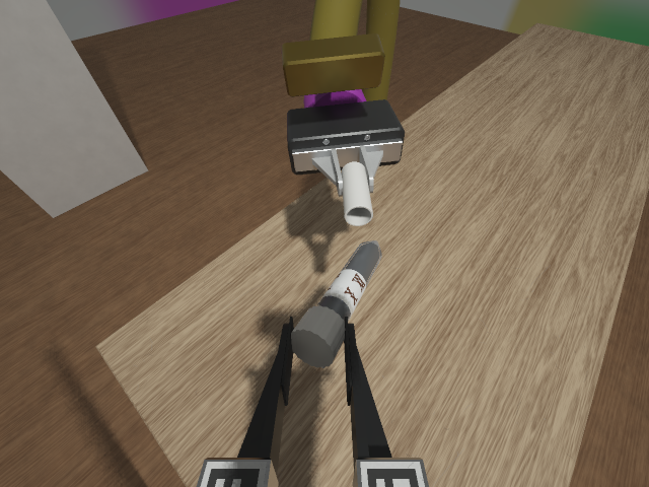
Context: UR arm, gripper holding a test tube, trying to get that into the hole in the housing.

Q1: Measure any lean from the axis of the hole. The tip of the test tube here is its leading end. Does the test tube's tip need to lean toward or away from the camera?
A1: It needs to lean toward the camera.
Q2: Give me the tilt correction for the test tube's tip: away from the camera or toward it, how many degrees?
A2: Toward the camera, 25°
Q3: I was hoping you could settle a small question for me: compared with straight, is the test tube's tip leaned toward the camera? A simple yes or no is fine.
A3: No
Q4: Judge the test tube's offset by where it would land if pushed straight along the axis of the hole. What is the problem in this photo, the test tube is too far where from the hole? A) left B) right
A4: B
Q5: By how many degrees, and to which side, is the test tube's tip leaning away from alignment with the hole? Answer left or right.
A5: 20 degrees, right
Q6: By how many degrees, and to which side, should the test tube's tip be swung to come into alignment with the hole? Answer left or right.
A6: 20 degrees, left
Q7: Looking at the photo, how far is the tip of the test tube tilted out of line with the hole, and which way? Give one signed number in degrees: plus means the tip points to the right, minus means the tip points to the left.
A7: 20°
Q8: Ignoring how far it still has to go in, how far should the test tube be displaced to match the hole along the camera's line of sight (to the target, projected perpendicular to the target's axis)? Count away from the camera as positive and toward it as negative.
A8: -3.5 mm
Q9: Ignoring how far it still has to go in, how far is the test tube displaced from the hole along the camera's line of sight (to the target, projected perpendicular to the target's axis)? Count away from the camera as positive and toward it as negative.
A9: +3.5 mm
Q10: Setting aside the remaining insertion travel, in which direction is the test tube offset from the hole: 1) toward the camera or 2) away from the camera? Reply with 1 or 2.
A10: 2
